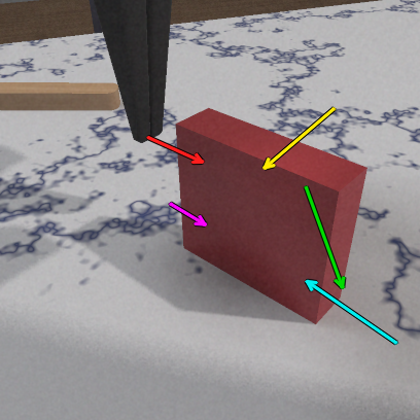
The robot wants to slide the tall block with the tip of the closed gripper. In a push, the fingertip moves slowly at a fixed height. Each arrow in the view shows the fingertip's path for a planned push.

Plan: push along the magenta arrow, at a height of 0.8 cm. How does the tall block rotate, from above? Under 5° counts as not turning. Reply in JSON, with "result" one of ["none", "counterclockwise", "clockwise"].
{"result": "none"}
